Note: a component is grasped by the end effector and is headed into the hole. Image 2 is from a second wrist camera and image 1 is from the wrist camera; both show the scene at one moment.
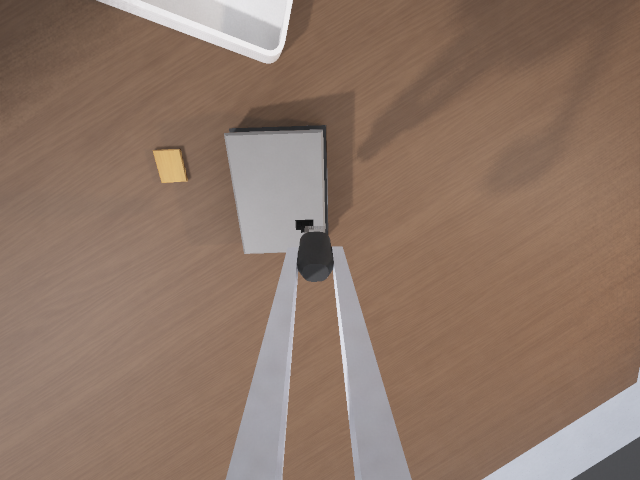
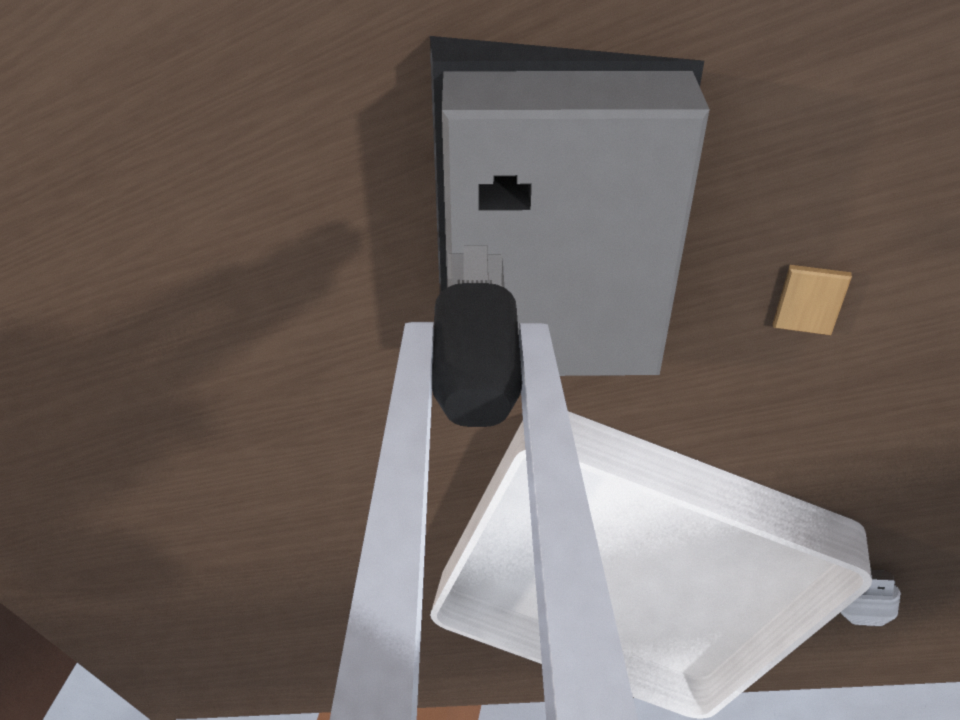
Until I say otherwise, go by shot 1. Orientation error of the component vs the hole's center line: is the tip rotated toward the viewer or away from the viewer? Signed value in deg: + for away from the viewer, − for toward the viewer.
-2
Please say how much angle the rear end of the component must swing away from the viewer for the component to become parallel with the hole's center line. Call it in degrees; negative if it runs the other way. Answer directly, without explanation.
-2
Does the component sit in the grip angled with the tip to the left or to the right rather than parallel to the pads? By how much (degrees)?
0°
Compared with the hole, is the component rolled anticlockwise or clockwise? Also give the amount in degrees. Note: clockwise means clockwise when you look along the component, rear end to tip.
1° clockwise
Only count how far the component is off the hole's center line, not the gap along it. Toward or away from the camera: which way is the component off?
Toward the camera
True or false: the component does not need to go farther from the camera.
False
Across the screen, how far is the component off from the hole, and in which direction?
6.7 mm to the right
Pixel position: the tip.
[315, 230]
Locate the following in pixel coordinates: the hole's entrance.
[304, 224]
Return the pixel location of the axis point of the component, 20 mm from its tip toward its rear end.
[315, 246]
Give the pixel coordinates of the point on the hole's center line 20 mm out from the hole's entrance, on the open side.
[303, 236]
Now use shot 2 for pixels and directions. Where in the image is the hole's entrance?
[504, 197]
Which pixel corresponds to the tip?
[474, 266]
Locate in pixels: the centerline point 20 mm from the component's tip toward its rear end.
[475, 323]
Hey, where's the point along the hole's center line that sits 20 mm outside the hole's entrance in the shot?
[508, 247]
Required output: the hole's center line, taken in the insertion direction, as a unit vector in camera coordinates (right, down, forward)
[-0.02, -0.67, 0.74]
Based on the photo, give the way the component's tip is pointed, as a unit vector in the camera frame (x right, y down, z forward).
[-0.02, -0.64, 0.76]
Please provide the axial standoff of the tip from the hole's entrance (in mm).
21.3
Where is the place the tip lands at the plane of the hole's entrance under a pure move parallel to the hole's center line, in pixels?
[474, 211]
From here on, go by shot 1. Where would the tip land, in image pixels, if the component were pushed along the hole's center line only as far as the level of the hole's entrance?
[314, 218]
